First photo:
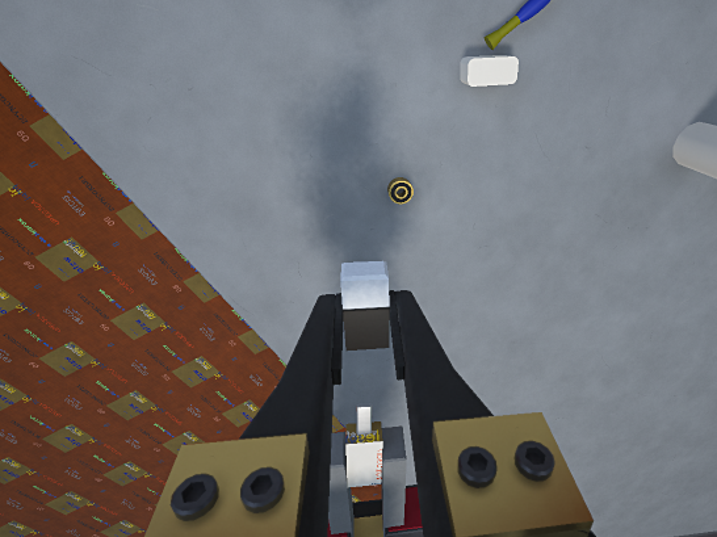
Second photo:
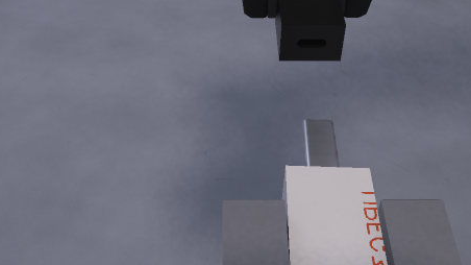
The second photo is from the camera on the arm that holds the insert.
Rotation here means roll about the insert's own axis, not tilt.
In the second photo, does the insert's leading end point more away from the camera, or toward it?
away
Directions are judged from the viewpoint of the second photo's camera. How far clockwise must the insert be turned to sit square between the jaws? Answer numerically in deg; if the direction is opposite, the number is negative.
0
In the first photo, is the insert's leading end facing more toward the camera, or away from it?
toward
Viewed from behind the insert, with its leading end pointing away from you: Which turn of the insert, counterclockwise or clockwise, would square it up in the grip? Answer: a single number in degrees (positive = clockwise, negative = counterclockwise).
0
